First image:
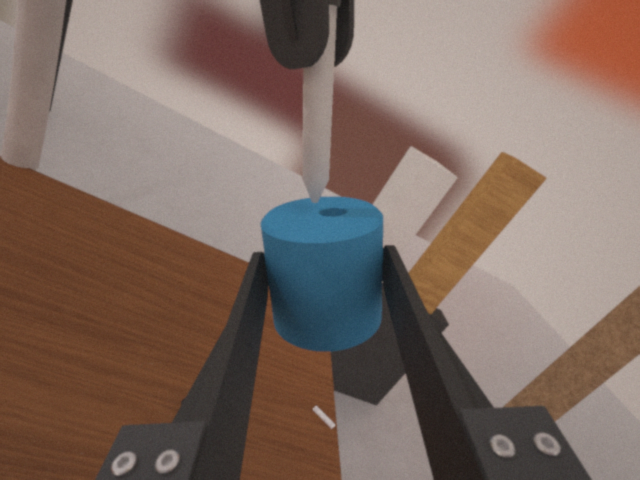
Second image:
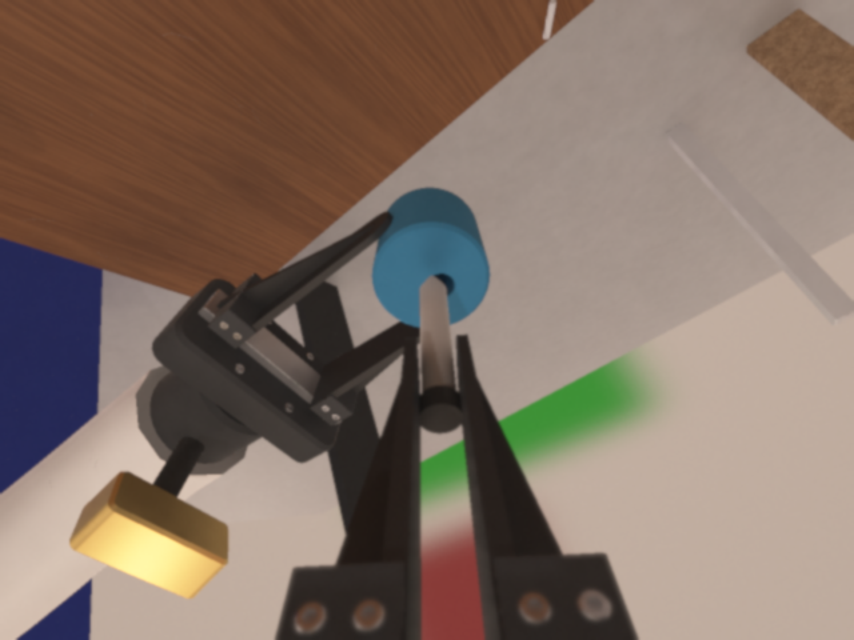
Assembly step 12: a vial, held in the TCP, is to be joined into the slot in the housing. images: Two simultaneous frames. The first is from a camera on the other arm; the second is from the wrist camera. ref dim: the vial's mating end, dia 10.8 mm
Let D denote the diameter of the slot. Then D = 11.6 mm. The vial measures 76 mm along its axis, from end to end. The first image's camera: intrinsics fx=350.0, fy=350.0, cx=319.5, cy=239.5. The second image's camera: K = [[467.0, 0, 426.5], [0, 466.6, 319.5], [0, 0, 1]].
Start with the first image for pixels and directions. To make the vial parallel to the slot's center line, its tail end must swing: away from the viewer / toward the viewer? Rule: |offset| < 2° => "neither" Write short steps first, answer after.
If it were straight, the vial would be seen about 72° from end-on
It's seen about 69° from end-on
Its tail end leans 72 - 69 = 3° toward the viewer, so its tip points away from the viewer
Answer: Away
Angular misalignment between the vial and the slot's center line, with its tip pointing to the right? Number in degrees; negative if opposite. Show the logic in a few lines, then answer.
Tip at [314, 201]
50 mm back along its center line: [318, 69]
If it were straight, that would be at [306, 69]
The difference has a component of 12.4 px to the right
At about 2.79 px/mm, that's 12.4 / 2.79 = 4.4 mm
Its tail end leans asin(4.4 / 50) = 5° that way, so its tip points to the left
Answer: -5
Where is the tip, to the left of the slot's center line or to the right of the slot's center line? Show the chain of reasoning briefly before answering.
Tip at [314, 201], slot at [332, 211]
Gap along the axis ≈ 4.7 mm
Pushed straight in, it lands at [315, 212]
Its miss has a component of 17.3 px to the left
Scale that way ≈ 2.35 px/mm
Offset = 17.3 / 2.35 = 7.4 mm
Answer: Left
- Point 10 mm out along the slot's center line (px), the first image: [331, 188]
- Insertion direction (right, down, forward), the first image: [0.06, 0.91, 0.41]
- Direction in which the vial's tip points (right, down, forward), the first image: [-0.03, 0.89, 0.46]
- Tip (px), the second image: [432, 278]
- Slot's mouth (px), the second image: [441, 285]
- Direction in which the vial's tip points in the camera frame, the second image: [-0.03, -0.61, 0.79]
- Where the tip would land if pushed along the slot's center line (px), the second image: [431, 273]
